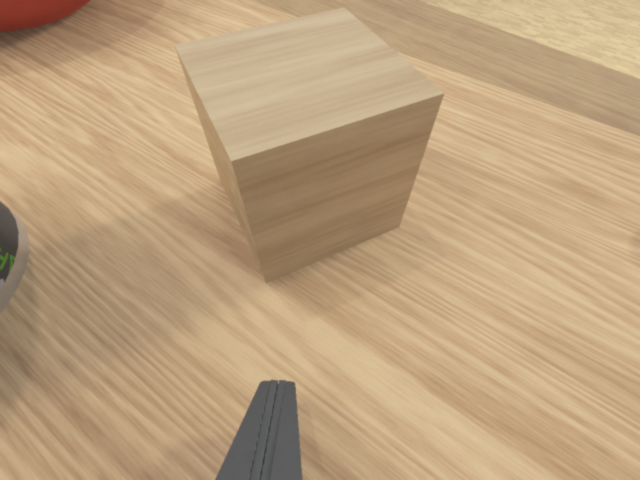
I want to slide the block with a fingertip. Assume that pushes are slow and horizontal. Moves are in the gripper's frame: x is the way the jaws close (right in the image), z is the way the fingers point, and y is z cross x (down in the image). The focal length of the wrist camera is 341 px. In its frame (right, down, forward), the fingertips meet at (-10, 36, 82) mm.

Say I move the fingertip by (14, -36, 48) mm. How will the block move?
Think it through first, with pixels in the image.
The push goes from (278, 389) to (337, 199).
In the image, it goes mostly up.
The center of mass is at (303, 149). Projected to the push's height, it's at (305, 187).
The push's line passes right of the center of mass.
Pushing up, right of the center of mass, turns it counterclockwise.
Answer: It slides, and turns counterclockwise by about 15° (seen from above).
